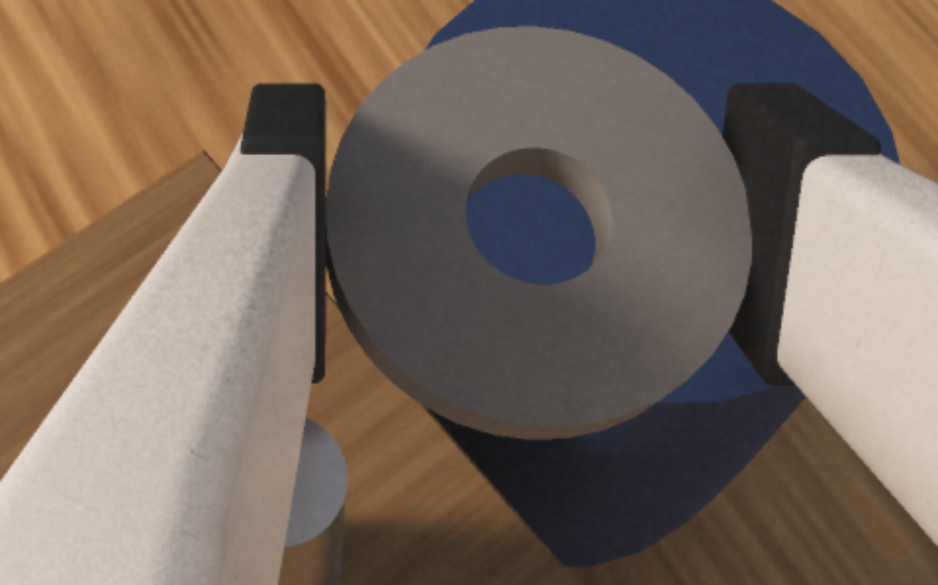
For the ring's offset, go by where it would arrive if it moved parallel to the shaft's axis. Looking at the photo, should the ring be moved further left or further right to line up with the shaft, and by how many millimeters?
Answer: Further left, 19 mm

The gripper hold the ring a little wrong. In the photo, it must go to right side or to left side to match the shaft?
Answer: Left side

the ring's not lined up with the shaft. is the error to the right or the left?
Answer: to the right

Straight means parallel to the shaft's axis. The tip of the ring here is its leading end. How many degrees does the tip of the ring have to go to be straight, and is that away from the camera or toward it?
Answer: 7°, toward the camera

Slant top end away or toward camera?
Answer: away

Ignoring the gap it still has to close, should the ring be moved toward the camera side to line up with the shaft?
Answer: Yes

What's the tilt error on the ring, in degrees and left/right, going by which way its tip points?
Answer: 3° left

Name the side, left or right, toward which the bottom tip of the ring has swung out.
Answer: left

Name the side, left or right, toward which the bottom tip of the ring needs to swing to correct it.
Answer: right
